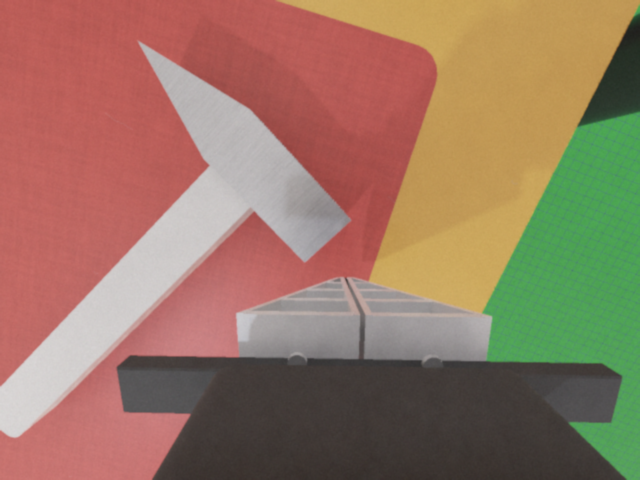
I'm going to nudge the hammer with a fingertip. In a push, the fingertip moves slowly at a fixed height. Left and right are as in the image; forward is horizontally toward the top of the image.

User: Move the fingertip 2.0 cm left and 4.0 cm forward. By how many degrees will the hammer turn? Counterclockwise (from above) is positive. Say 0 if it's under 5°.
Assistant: 12

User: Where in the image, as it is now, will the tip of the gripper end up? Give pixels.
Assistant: (304, 214)

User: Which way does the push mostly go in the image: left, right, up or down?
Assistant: up

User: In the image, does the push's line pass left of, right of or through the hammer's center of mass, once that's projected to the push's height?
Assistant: Right of it

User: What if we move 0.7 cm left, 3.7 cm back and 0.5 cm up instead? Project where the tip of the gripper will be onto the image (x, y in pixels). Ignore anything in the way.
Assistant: (331, 364)
